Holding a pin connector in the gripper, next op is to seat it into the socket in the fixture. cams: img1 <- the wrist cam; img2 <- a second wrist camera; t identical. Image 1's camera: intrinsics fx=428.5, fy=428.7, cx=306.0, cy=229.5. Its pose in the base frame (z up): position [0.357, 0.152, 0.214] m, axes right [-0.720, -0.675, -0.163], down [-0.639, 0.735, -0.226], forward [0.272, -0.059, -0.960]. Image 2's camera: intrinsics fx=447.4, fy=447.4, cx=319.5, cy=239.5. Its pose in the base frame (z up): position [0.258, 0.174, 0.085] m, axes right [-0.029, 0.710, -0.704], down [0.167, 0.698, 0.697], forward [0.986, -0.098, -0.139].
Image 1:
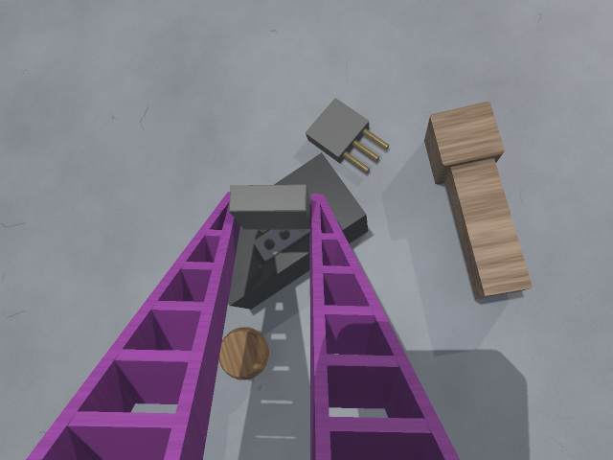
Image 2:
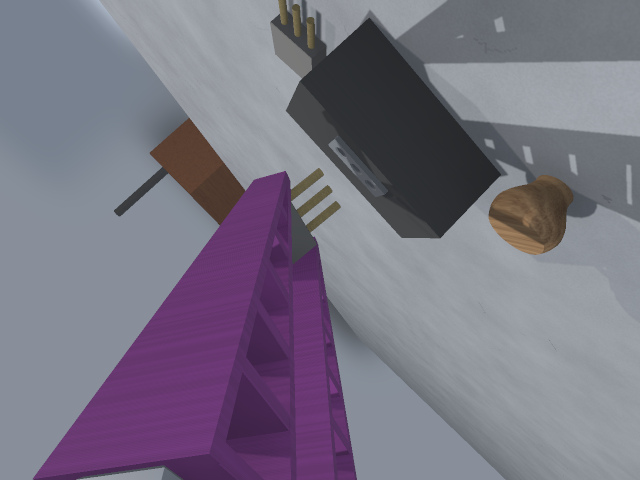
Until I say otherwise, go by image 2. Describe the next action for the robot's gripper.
Tilt the pin connector's tail end 5° down in the image, pivoting on its tip. Twist it 33° counterclockwise, as seen from its tail end. Move the pin connector 2 mm down in the image and 2 mm farther from the camera. Then guide it straight in.
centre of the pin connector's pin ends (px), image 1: [282, 228]
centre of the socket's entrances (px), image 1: [283, 234]
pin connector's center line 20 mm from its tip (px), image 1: [275, 214]
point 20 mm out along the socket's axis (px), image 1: [273, 223]
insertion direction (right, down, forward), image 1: [0.16, 0.23, 0.96]
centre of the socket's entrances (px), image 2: [355, 169]
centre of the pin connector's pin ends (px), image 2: [329, 188]
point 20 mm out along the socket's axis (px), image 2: [317, 206]
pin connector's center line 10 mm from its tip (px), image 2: [308, 205]
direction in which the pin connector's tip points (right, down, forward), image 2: [0.76, -0.63, 0.17]
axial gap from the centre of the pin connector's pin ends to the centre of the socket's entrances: 12 mm
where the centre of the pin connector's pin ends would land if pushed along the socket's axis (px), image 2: [353, 165]
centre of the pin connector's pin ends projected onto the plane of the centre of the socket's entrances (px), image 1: [288, 235]
